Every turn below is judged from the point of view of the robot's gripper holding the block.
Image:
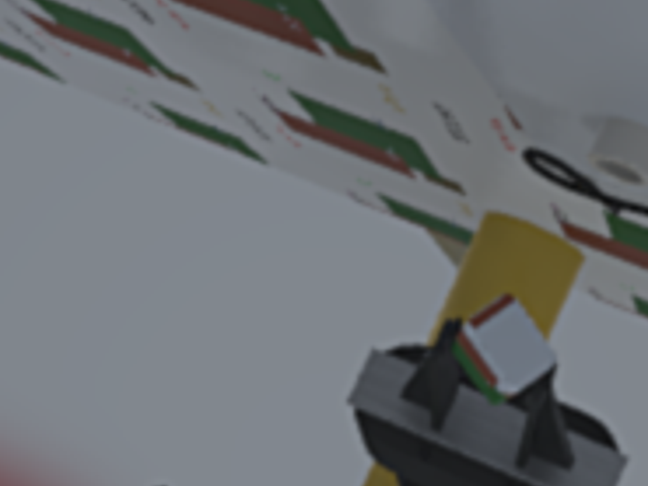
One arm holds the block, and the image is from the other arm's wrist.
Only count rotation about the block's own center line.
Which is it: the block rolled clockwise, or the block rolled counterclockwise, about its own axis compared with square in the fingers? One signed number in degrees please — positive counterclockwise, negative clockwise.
30
